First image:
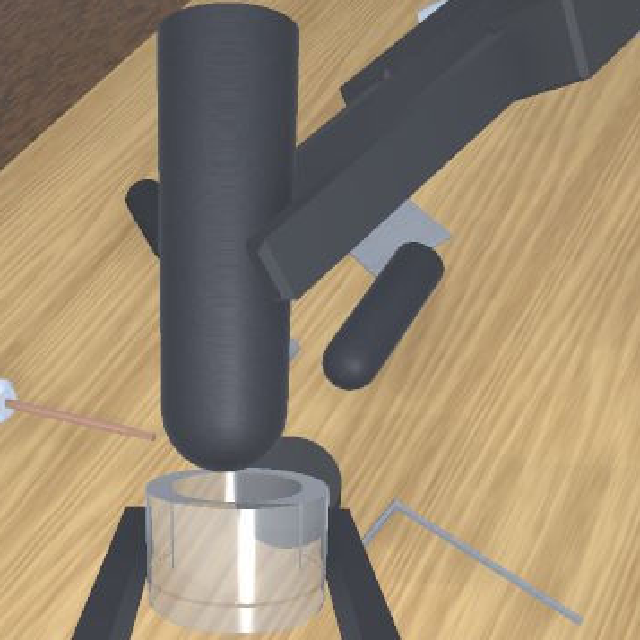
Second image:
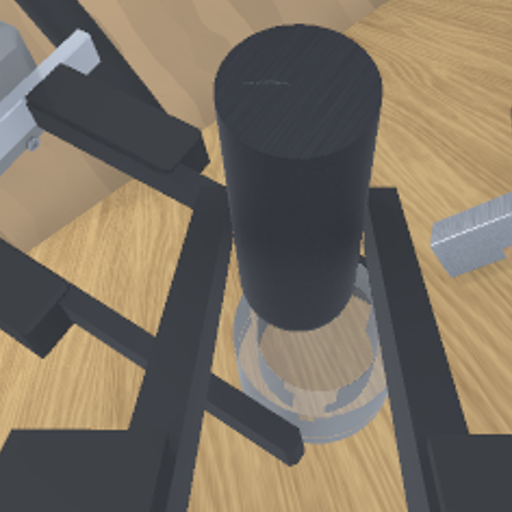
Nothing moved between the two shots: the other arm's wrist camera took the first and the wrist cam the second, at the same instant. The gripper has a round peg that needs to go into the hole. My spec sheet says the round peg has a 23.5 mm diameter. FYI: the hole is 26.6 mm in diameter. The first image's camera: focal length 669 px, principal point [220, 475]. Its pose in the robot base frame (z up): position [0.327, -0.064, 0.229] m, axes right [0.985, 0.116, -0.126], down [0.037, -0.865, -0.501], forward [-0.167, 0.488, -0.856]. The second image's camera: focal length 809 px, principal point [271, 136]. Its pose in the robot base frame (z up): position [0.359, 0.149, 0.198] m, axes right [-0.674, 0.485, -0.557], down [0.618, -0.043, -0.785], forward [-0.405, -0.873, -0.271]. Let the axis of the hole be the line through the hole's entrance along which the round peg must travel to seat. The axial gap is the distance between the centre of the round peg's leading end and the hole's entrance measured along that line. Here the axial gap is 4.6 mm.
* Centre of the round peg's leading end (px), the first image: [223, 470]
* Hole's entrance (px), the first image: [236, 485]
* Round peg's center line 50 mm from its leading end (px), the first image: [226, 187]
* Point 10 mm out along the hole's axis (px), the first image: [237, 436]
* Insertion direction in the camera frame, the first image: [0.00, 0.98, 0.21]
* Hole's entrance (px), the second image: [318, 329]
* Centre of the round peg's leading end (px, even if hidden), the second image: [297, 295]
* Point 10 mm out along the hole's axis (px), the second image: [320, 312]
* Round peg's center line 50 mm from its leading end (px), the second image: [297, 174]
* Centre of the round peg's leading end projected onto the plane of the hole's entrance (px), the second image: [297, 303]
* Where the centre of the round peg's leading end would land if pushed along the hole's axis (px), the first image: [223, 493]

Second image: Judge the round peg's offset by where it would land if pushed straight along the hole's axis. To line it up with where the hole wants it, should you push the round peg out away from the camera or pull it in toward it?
Pull in

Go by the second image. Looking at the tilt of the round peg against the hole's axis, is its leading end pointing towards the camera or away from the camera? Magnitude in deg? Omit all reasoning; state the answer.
0 degrees

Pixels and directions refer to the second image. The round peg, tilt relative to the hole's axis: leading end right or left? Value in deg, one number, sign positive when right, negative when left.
1
